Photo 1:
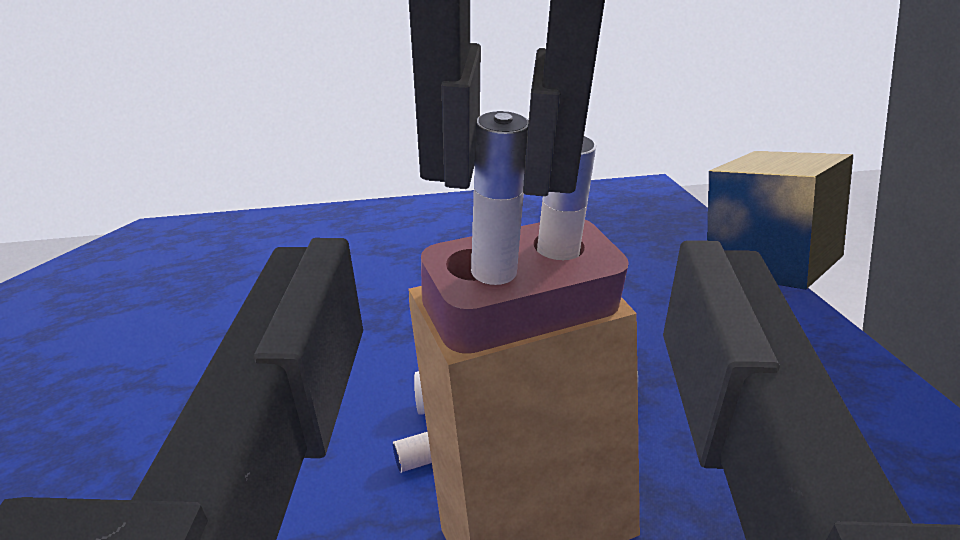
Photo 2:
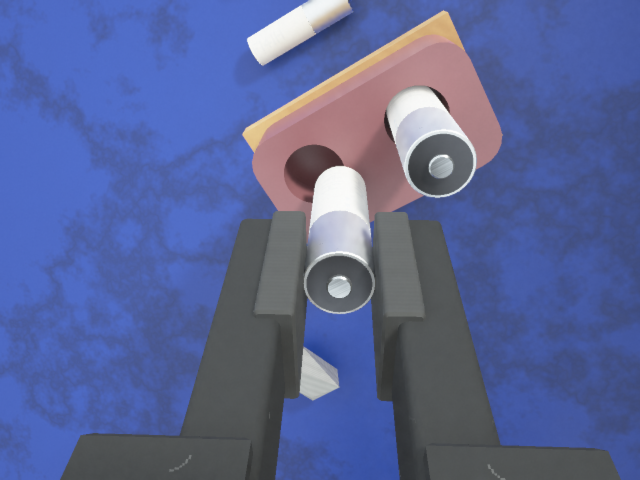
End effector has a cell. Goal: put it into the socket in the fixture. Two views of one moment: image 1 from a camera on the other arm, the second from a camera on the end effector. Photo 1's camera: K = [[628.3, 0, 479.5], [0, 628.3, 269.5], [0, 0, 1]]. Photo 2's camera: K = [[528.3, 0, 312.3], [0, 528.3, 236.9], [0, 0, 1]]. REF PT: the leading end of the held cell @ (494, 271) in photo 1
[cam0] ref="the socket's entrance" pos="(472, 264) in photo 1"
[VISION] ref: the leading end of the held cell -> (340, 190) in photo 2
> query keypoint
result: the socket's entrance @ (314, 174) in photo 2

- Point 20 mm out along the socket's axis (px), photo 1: (474, 210)
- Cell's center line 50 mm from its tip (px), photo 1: (503, 120)
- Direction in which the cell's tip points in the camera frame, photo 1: [-0.03, 0.80, 0.60]
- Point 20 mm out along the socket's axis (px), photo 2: (310, 202)
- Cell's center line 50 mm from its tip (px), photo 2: (339, 284)
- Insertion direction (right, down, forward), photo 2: [0.05, -0.45, 0.89]
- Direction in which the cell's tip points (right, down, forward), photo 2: [0.05, -0.45, 0.89]
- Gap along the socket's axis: 1.1 mm
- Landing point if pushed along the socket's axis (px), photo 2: (340, 188)
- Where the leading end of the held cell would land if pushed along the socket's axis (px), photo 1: (493, 274)

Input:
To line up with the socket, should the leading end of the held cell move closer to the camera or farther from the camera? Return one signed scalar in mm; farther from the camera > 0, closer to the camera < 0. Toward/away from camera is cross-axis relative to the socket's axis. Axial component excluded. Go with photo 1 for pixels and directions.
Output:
4.8

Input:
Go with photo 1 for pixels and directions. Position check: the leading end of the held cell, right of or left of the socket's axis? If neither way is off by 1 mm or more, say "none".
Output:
Right

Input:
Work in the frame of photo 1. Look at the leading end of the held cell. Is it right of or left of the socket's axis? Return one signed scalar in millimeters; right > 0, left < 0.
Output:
6.7

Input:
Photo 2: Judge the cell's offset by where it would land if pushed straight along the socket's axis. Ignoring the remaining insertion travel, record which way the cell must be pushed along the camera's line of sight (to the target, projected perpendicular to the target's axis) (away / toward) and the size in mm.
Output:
Toward, 3.7 mm

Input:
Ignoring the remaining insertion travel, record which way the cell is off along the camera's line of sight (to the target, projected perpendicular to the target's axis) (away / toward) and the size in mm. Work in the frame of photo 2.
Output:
Away, 3.7 mm
